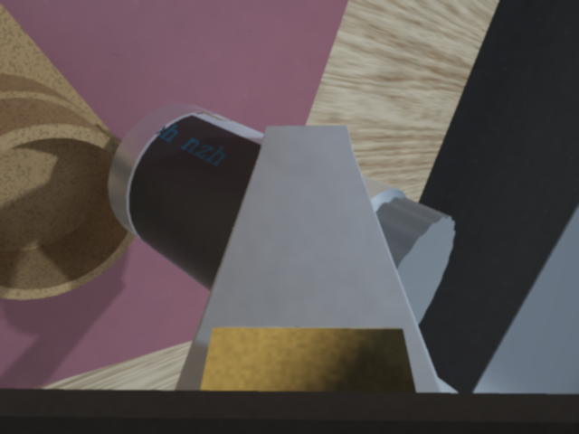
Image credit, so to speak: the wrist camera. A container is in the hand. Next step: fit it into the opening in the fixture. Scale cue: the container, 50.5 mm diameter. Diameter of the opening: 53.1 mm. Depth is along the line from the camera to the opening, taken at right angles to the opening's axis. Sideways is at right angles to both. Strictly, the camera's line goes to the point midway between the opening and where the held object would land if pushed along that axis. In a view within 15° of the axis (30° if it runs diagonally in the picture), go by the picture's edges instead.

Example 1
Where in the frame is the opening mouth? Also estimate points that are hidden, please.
(56, 218)
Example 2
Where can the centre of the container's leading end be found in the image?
(171, 172)
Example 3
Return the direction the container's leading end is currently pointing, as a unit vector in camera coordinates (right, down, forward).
[-0.76, -0.40, 0.52]
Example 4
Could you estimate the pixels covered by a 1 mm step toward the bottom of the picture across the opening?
3.3
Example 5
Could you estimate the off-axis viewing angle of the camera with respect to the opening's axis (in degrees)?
34°
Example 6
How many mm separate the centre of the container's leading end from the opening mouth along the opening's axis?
4.6 mm
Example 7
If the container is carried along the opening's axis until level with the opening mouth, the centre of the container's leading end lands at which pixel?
(165, 167)
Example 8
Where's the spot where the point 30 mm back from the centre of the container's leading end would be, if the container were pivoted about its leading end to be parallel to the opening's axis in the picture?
(222, 208)
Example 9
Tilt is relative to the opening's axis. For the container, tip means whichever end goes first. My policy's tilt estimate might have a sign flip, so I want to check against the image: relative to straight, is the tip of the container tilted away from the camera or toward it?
The tip is tilted toward the camera.
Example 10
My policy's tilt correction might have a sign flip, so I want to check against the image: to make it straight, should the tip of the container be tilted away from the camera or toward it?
The tip should be tilted away from the camera.
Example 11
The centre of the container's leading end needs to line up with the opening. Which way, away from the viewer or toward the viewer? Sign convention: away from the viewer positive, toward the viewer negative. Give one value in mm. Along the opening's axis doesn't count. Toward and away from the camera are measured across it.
-15.6
